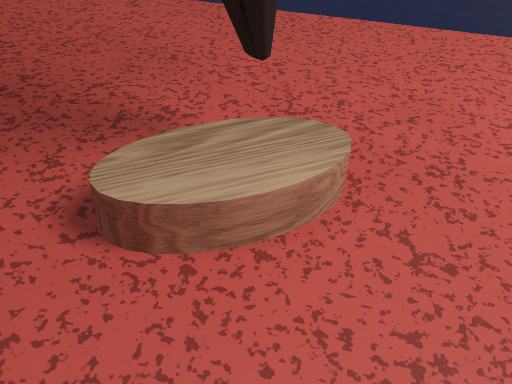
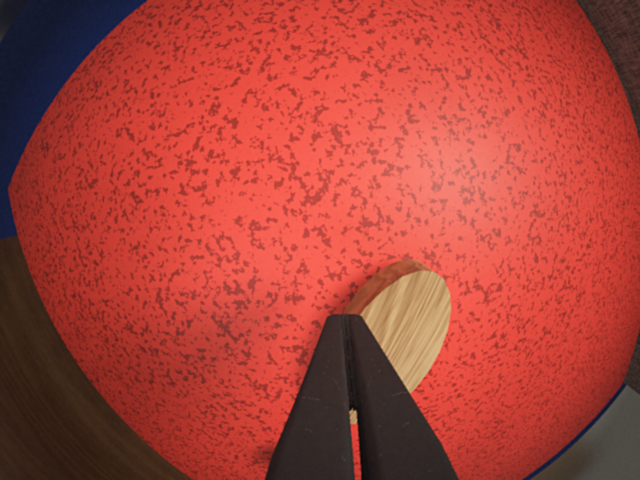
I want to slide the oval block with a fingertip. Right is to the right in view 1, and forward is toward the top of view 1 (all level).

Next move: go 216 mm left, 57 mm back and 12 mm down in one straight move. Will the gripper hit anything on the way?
No.
